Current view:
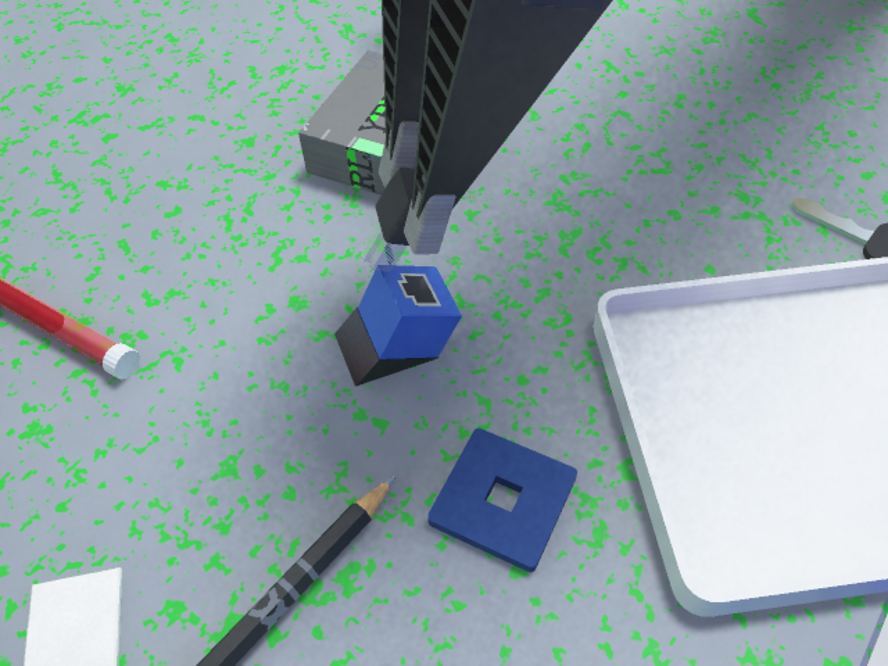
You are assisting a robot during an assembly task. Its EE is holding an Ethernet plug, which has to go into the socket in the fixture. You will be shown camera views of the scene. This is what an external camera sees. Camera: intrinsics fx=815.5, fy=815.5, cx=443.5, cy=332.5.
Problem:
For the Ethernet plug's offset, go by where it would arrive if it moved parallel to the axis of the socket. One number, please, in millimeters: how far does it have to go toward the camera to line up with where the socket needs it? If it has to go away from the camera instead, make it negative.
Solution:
+2 mm
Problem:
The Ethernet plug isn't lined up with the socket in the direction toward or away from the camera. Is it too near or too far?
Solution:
Too far
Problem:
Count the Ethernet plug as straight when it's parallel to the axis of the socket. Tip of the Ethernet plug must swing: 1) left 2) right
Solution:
2
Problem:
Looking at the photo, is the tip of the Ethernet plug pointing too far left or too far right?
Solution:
It's pointing too far left.
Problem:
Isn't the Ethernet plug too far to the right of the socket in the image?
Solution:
No
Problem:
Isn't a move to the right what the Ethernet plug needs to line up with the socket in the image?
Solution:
Yes
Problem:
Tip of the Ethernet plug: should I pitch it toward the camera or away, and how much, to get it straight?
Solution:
Toward, 7°
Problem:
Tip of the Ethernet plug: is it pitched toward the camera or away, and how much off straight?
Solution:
Away, 7°
